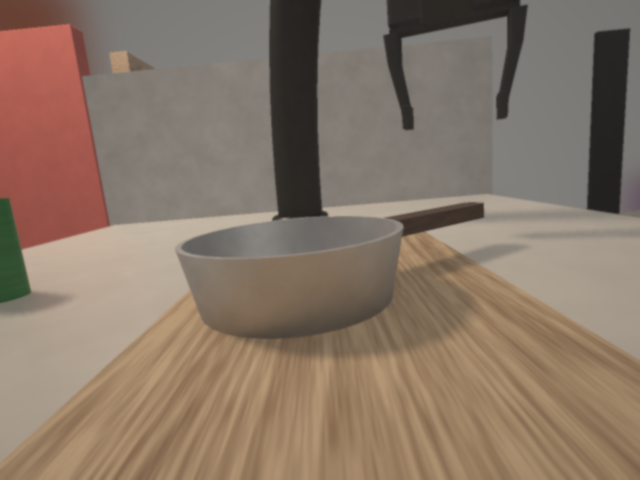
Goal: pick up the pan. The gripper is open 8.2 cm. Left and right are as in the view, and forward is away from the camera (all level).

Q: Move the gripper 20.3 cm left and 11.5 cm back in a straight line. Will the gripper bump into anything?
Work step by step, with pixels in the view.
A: Path of the gripper's tip: (453, 123) to (232, 129)
Height above the table: 12.1 cm to 12.1 cm
Nothing is in the way.
Answer: No
